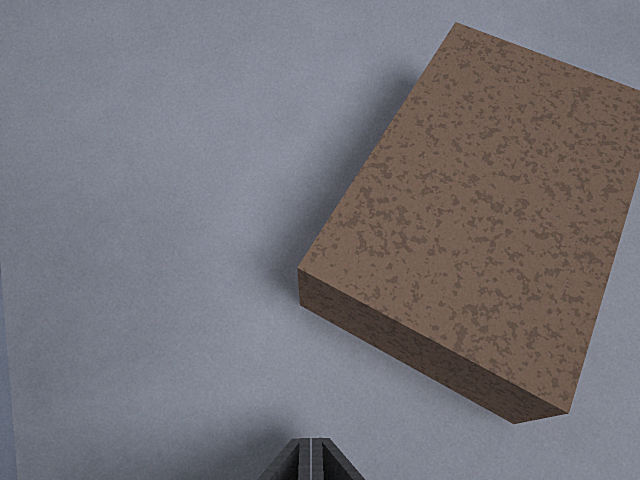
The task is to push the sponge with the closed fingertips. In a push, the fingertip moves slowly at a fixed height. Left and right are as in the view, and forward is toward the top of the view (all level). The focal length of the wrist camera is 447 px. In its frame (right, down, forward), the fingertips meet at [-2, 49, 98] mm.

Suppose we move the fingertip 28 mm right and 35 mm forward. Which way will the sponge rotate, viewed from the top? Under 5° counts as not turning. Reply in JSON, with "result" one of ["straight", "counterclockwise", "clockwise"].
{"result": "straight"}

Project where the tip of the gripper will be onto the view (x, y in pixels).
[421, 308]
